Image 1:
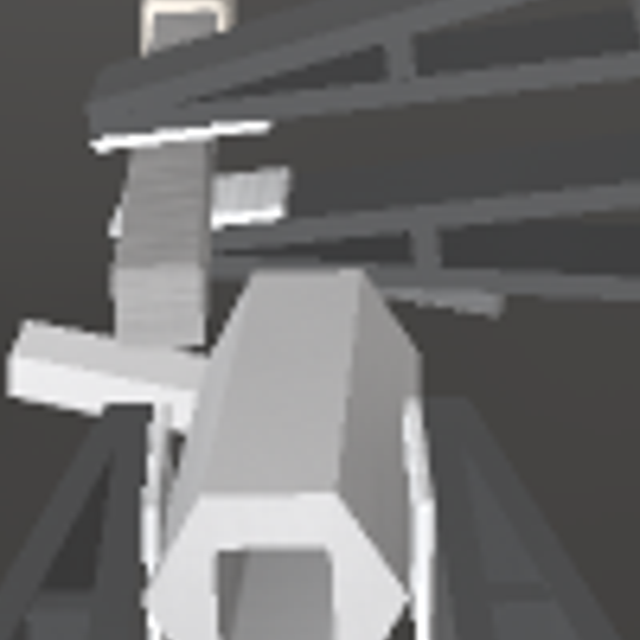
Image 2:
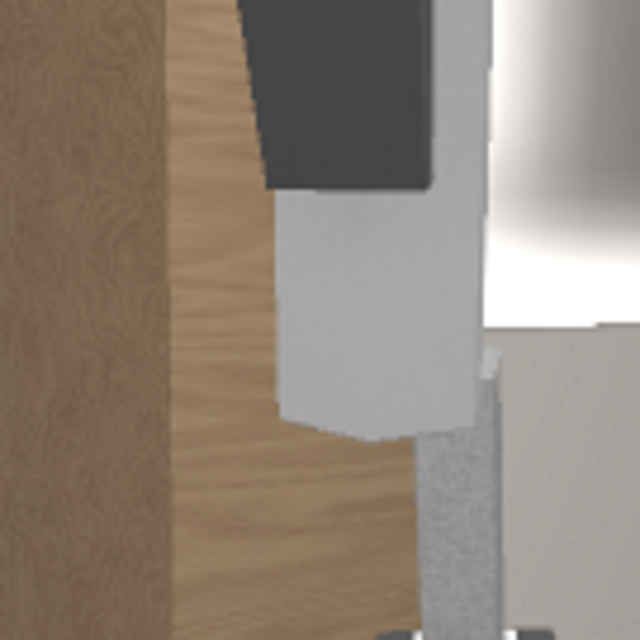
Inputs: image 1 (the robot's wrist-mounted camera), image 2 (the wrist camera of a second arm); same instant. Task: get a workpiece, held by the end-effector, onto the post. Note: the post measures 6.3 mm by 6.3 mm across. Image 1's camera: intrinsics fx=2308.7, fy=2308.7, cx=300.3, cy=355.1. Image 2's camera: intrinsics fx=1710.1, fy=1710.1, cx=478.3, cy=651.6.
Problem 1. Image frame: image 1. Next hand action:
Swing the workpiece's rear end 5° to the right and 2° away from the viewer, pivoting on its leading end. Move the workpiece 11.2 mm to the left and 3.2 mm toward the viewer. Then push it straight on.
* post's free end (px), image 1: (158, 308)
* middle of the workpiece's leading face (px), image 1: (313, 357)
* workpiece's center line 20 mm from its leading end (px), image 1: (294, 473)
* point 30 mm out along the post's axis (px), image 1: (137, 505)
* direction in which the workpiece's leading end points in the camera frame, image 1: [0.06, -0.37, 0.93]
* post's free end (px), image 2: (456, 363)
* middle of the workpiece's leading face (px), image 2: (382, 409)
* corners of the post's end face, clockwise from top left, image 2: (419, 348), (501, 349), (494, 379), (409, 378)
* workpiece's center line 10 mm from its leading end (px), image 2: (383, 267)
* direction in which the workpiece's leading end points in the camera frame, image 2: [-0.03, 0.90, 0.44]
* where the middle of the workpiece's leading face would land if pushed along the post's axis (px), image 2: (383, 418)
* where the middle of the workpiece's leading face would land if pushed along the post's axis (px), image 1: (313, 353)
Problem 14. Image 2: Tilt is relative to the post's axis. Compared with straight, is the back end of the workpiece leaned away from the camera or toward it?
Away from the camera
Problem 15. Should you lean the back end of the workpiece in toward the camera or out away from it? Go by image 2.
toward
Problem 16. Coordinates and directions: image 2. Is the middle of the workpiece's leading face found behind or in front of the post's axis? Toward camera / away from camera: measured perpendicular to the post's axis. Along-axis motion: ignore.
in front
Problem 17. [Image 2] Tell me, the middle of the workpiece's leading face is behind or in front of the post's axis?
in front
